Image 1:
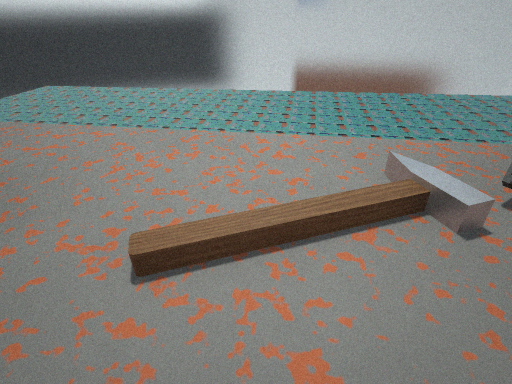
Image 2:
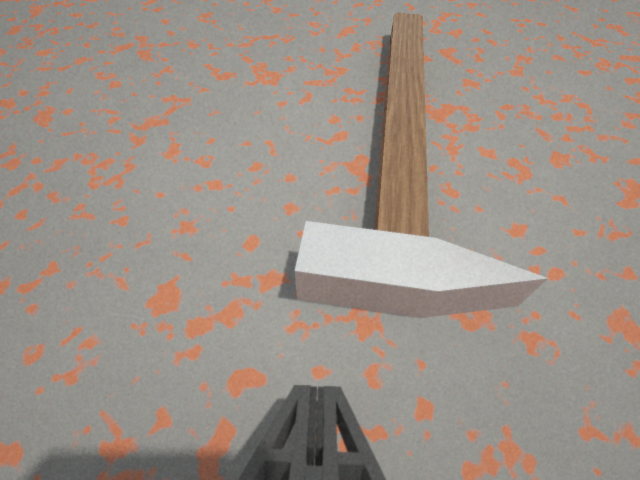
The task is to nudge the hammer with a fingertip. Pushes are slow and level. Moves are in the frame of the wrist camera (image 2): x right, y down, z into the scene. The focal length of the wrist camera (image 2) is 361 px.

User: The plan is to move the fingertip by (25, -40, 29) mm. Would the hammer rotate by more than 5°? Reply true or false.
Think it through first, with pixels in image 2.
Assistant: The push goes from (317, 394) to (387, 251).
In image 2, it goes mostly up.
The center of mass is at (393, 242). Projected to the push's height, it's at (396, 234).
The push's line passes through the center of mass.
Pushing up, through the center of mass, slides it with almost no turn.
Answer: false
